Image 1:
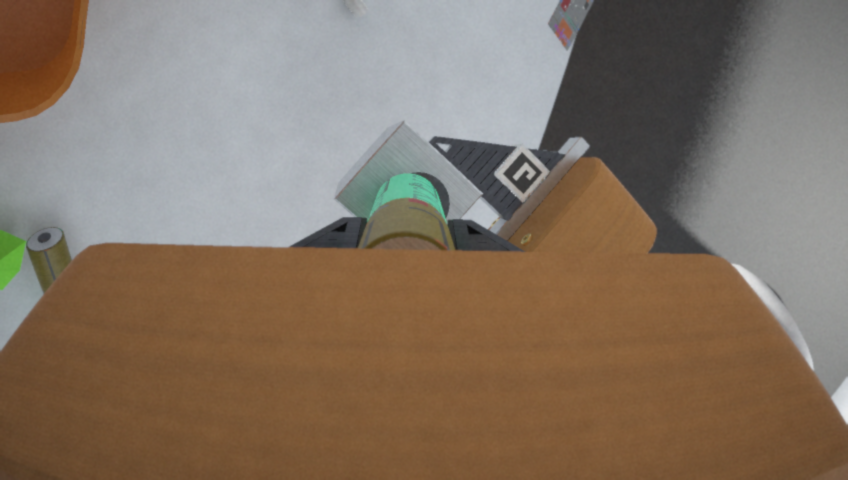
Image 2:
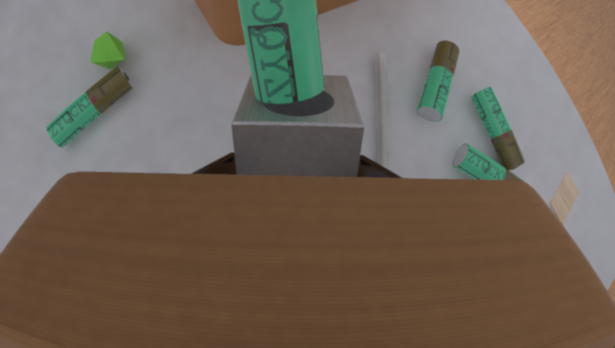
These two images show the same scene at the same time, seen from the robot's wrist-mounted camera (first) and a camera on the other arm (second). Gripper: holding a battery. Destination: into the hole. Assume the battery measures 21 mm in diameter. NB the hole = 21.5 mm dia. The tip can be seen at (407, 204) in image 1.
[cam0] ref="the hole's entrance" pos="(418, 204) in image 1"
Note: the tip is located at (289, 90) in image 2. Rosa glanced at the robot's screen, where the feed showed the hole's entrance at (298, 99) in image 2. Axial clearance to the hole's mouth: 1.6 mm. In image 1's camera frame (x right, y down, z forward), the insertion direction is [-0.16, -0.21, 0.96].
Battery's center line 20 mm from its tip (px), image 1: (407, 219)
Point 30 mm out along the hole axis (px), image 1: (435, 219)
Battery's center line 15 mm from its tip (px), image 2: (282, 42)
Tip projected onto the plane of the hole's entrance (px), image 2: (289, 95)
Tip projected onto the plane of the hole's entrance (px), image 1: (406, 204)
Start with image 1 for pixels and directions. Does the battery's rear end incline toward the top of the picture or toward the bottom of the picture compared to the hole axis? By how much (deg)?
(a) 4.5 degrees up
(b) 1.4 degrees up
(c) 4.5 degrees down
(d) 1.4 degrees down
c
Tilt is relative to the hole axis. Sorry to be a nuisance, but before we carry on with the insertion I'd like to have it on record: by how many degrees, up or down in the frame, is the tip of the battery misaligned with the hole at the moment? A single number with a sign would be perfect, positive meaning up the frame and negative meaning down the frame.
+4.5°
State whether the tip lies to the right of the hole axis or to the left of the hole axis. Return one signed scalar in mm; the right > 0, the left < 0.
-4
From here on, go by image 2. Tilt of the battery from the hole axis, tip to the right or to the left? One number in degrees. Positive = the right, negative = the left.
8.4
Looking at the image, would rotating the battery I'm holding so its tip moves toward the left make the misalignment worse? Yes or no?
No
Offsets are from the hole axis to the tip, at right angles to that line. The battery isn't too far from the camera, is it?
Yes, it is.
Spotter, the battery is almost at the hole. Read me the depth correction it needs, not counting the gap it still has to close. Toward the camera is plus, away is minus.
+3 mm
